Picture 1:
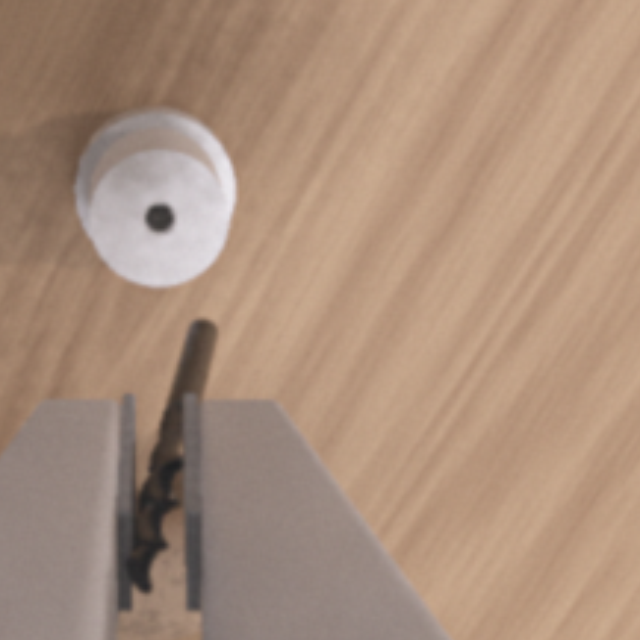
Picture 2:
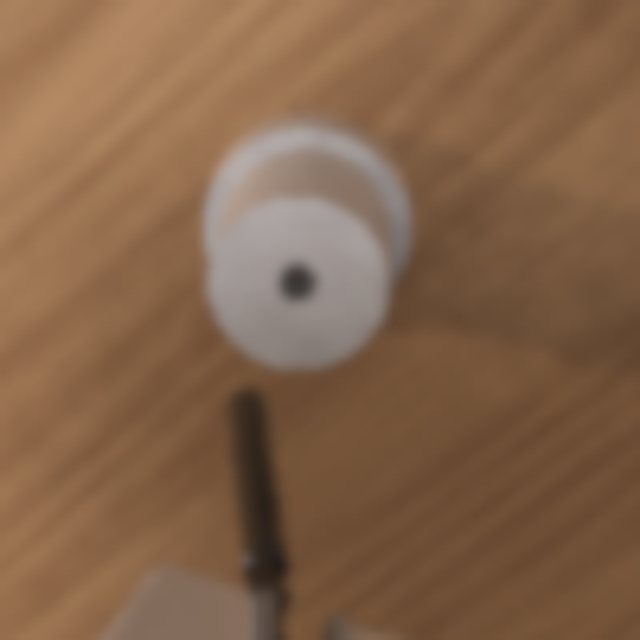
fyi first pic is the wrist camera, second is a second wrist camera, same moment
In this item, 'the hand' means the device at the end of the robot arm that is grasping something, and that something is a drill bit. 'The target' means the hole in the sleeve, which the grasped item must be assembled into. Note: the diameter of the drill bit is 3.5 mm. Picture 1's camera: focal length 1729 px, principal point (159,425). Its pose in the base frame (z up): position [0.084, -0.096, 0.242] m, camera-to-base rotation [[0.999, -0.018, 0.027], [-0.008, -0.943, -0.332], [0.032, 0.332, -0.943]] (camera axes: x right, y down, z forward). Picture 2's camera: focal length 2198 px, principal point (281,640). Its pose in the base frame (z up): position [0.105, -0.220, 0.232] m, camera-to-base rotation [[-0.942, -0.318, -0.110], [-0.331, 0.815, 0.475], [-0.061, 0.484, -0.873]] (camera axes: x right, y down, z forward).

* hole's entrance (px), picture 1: (159,218)
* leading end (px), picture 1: (202,332)
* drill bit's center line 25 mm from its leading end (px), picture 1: (182,408)
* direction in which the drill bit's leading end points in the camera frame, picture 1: [0.10, -0.34, 0.94]
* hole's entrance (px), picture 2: (298,284)
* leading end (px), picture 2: (246,404)
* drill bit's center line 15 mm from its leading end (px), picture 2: (256,487)
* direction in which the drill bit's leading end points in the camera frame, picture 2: [-0.06, -0.51, 0.85]
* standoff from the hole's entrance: 41.0 mm
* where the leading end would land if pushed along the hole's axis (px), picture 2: (277,242)
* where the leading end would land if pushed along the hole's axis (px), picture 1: (185,244)
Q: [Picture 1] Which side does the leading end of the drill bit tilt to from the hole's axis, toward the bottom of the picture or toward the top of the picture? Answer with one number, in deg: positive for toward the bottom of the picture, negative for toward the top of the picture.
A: -1
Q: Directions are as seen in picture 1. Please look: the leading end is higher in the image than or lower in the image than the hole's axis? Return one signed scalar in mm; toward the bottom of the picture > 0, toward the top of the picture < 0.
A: 3.4
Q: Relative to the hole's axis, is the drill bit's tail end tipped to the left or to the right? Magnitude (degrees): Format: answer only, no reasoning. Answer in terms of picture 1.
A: 8° left
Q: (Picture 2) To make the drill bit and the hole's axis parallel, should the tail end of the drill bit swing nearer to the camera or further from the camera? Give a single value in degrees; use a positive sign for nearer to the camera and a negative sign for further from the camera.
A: 1
